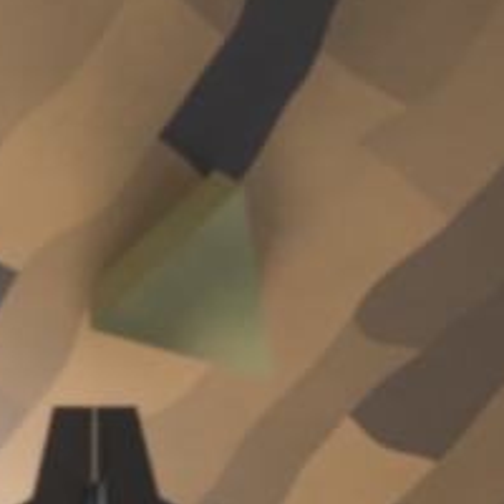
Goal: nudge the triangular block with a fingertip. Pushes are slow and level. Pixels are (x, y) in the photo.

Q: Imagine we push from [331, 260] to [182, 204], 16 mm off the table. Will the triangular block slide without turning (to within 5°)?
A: No
